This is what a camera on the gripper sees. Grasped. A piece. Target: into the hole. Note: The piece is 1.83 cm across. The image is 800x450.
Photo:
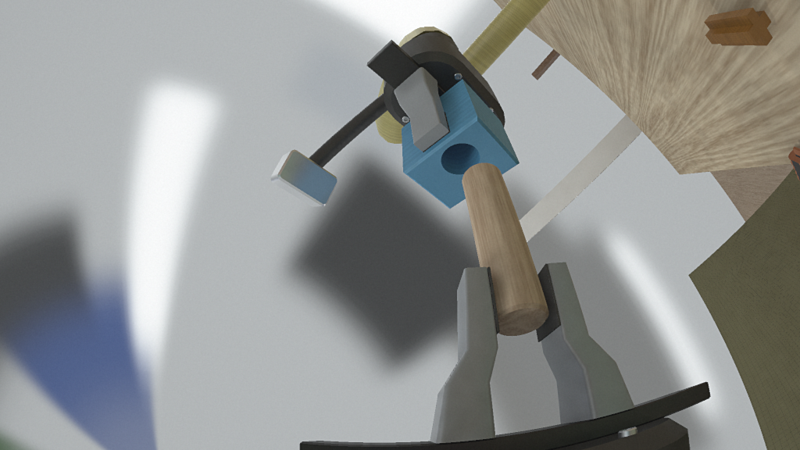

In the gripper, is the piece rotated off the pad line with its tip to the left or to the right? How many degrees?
Right, 1°

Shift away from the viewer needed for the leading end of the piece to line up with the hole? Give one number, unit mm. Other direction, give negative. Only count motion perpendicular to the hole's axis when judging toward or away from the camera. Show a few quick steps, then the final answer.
Tip at (481, 178), hole at (460, 159)
Gap along the axis ≈ 25.4 mm
Pushed straight in, it lands at (472, 146)
Its miss has a component of 9.8 px toward the viewer
Scale that way ≈ 1.55 px/mm
Offset = 9.8 / 1.55 = 6.3 mm
=> 6.3

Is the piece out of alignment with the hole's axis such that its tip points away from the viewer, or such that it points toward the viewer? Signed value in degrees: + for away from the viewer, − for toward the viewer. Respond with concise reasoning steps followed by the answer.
If it were straight, the piece would be seen about 42° from end-on
It's seen about 37° from end-on
Its rear end leans 42 - 37 = 5° toward the viewer, so its tip points away from the viewer
=> 5

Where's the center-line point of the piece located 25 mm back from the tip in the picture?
(492, 215)

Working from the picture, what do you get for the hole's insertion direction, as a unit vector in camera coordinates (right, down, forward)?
[-0.02, -0.74, 0.67]

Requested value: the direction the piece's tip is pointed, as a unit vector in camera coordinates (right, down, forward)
[0.00, -0.68, 0.74]

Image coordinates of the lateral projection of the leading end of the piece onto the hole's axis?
(468, 192)

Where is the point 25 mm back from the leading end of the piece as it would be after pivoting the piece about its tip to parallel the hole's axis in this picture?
(493, 219)
